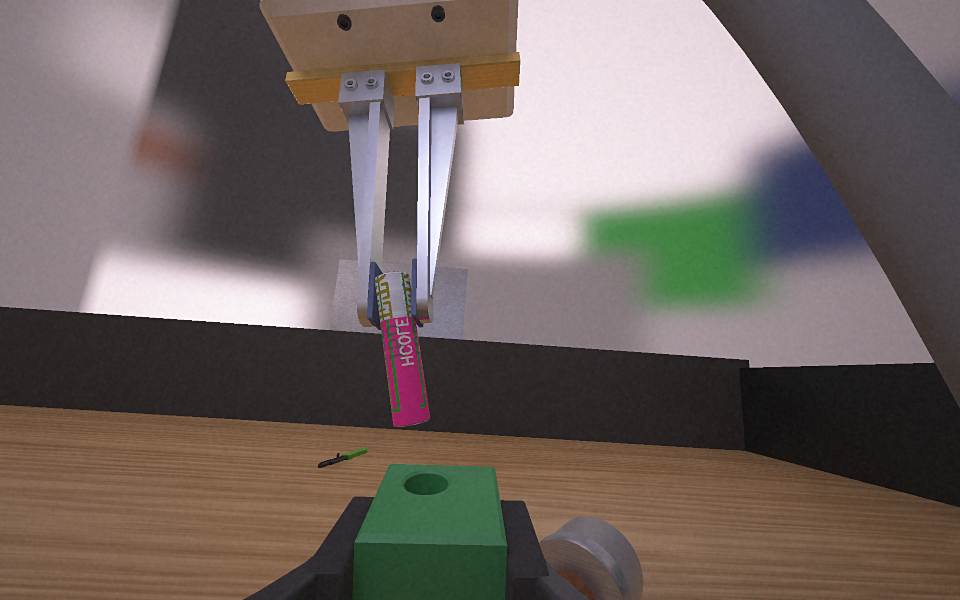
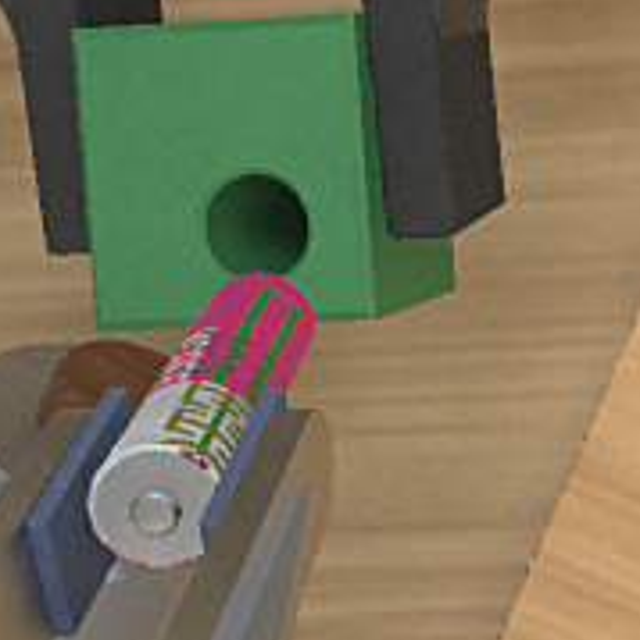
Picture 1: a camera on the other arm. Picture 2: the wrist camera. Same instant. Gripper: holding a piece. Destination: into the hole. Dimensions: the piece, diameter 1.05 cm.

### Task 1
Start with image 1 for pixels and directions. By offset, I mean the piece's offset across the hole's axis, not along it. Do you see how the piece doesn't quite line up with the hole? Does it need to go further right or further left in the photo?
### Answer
It needs to go further right.
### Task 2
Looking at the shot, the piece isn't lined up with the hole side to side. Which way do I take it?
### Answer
Right
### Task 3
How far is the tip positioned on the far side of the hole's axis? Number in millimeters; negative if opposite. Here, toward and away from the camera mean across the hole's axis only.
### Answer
9.1
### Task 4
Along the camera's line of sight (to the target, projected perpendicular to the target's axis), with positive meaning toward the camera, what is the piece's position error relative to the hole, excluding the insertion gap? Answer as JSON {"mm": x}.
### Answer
{"mm": -9.1}
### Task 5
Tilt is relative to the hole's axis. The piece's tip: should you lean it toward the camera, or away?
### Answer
away
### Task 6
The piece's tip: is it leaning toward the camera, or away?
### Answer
toward
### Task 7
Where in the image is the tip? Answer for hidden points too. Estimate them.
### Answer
(412,423)
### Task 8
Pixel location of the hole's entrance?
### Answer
(426,481)
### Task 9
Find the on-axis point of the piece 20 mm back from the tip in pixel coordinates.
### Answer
(402,353)
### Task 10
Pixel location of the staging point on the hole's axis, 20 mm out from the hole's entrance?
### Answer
(429,406)
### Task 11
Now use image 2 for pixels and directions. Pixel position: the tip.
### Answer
(261,321)
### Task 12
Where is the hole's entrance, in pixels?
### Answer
(254,228)
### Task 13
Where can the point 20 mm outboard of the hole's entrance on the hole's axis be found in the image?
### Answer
(166,245)
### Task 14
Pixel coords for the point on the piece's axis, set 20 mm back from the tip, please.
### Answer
(220,394)
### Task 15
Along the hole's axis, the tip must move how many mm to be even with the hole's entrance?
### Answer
12.3 mm
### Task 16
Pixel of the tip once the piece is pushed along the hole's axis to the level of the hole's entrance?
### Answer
(309,306)
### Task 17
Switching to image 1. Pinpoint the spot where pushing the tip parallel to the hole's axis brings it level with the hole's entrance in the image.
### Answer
(410,465)
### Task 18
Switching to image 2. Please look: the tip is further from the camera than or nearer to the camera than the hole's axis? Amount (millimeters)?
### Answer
nearer, 3.7 mm
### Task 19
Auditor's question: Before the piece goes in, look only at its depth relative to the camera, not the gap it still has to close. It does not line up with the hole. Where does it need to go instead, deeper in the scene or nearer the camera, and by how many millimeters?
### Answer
Deeper in the scene, 3.7 mm
